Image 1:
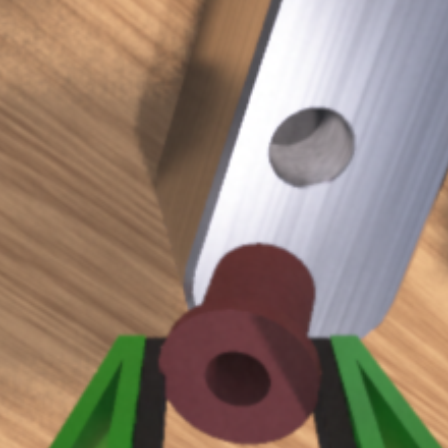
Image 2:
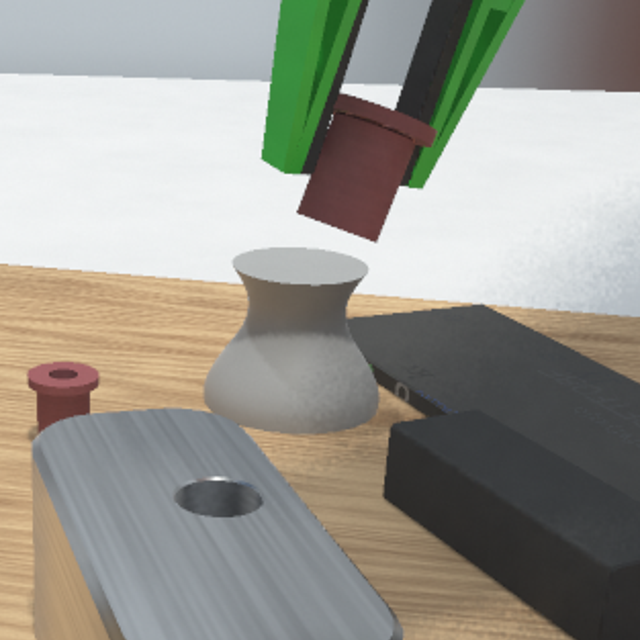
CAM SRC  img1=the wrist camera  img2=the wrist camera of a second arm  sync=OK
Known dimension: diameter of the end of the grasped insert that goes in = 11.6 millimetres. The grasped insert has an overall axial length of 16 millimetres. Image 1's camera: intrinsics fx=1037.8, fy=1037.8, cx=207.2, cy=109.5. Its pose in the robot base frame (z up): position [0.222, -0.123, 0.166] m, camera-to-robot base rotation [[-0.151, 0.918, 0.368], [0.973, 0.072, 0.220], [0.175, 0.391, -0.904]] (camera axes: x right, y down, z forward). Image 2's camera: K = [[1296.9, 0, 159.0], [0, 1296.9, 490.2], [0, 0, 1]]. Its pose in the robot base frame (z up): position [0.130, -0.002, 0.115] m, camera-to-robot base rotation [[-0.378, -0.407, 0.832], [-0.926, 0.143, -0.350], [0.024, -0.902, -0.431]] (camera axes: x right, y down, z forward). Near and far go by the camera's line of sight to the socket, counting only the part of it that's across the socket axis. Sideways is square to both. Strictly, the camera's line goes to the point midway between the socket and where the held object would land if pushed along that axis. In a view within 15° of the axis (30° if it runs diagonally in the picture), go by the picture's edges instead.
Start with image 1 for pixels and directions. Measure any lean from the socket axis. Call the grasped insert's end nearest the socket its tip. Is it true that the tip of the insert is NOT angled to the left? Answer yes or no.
yes
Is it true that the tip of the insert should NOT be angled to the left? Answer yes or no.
no
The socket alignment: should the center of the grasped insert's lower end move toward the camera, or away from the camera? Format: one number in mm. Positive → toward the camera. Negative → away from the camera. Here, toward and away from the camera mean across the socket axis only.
-8.5
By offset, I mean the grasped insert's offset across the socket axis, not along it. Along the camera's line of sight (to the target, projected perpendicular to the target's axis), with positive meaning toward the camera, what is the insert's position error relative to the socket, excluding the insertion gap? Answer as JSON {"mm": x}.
{"mm": 8.5}
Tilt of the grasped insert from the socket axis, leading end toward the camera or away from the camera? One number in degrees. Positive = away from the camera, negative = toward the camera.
10
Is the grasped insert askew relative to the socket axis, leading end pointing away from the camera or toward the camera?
Away
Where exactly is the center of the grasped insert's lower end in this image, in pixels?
(263, 288)
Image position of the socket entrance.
(312, 148)
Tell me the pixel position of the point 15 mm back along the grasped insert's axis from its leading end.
(239, 372)
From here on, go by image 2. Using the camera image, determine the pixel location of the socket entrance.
(218, 496)
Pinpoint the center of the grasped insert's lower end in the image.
(336, 228)
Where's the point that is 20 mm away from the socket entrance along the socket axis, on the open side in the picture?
(224, 364)
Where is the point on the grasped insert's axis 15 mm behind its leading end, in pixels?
(378, 119)
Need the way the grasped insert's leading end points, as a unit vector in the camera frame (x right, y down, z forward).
[-0.34, 0.91, 0.23]
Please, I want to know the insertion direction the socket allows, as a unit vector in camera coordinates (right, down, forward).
[-0.02, 0.90, 0.43]
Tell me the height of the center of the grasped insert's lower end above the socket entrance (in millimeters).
37.4 mm
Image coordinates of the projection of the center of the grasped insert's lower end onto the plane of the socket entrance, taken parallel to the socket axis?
(315, 479)
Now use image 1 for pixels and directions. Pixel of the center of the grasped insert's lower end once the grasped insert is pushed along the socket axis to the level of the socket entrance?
(204, 145)
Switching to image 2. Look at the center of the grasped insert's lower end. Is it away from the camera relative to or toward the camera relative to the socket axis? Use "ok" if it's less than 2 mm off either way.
Away
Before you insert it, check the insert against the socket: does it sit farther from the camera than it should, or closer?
Farther
